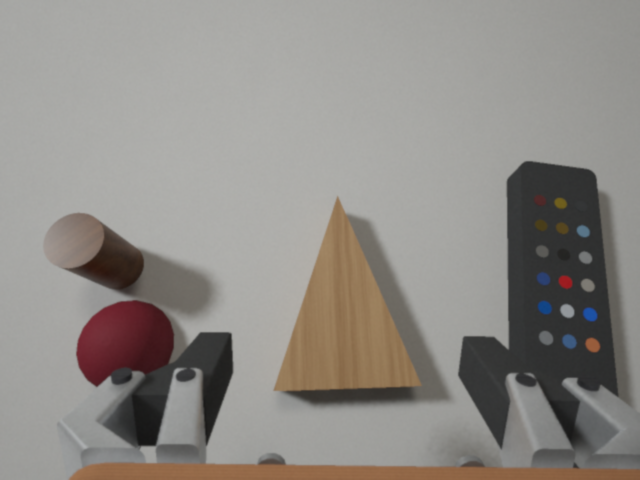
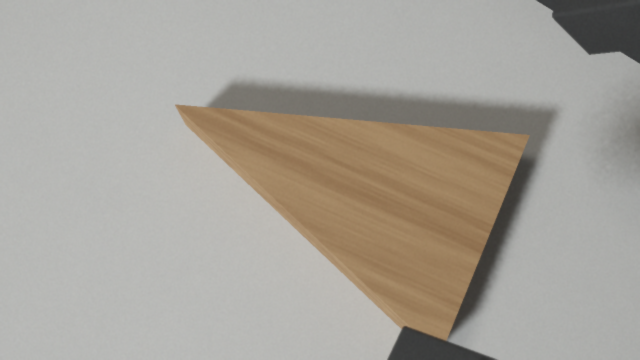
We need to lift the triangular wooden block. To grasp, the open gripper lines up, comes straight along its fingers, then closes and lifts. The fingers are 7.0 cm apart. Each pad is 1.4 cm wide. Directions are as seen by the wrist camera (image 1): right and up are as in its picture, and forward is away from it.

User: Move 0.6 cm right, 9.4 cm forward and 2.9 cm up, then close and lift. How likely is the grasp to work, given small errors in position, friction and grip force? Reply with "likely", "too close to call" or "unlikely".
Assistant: likely

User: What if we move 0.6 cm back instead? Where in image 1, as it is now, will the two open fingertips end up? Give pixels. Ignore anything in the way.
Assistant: (228, 359) and (467, 362)

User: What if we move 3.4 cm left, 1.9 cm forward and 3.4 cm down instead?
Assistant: (149, 432) and (346, 435)

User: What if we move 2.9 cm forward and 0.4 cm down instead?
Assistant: (250, 342) and (432, 344)

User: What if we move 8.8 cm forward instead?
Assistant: (269, 305) and (400, 307)

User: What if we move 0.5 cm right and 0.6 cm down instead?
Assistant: (250, 371) and (477, 374)

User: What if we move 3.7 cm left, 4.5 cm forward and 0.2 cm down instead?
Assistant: (170, 327) and (335, 330)

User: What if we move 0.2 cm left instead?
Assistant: (227, 353) and (454, 356)
